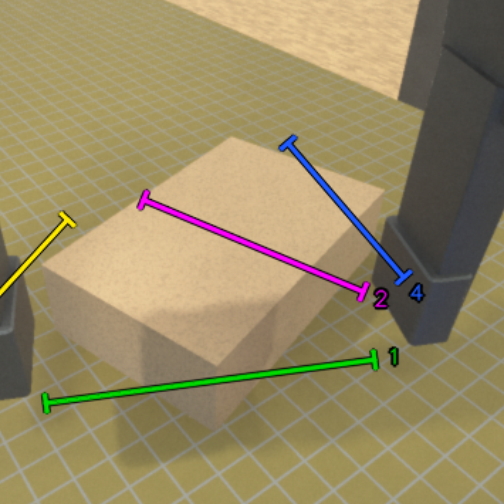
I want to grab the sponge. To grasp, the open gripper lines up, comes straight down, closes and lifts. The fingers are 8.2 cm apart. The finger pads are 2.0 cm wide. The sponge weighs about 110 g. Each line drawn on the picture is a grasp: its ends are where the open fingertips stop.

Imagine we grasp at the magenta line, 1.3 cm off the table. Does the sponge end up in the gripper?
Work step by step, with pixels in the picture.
Open fingertips: (143, 199) and (363, 291)
Way in: clear.
The fingers overlap it by 1.2 cm from their tips.
Width at the pads: 5.9 cm
Once gripped, the pads press on it head-on.
Weight: about 110 g
Center of mass: (224, 257), 1.0 cm horizontally from the middle of where it's gripped
The pads can hold that.
Answer: Yes
